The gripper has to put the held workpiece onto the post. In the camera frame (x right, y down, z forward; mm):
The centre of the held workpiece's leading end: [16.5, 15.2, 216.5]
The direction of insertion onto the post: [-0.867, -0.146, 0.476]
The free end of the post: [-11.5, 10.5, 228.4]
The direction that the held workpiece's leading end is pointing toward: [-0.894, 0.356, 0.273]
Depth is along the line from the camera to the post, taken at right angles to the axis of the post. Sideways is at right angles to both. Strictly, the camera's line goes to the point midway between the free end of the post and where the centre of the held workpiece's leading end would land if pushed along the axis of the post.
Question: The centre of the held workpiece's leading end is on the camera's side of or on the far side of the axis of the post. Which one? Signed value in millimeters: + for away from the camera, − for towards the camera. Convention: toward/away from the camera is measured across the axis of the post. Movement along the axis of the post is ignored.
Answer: 3.1

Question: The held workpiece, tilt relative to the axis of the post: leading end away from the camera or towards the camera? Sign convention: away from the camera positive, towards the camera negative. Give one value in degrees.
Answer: -8

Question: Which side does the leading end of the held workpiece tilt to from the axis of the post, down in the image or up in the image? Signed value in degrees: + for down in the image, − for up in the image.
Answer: 31
